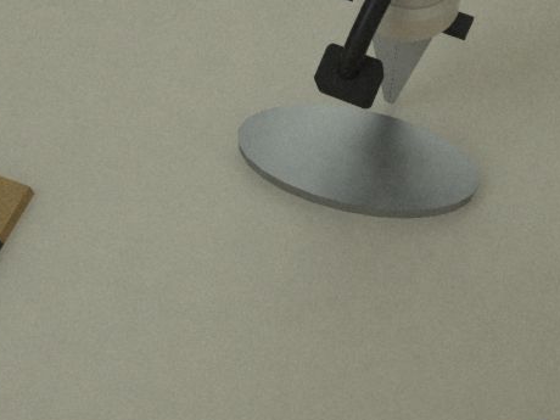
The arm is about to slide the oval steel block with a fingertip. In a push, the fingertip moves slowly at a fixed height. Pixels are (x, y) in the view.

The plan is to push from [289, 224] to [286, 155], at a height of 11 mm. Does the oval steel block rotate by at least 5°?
Yes.
